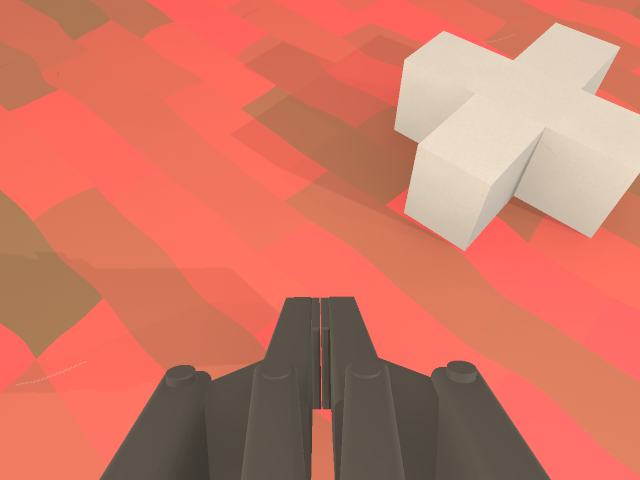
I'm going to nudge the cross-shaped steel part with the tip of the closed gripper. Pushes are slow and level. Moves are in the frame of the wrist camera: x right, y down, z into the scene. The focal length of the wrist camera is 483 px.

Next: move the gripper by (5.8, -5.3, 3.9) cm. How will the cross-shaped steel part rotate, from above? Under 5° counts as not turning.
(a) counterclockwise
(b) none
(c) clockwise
b
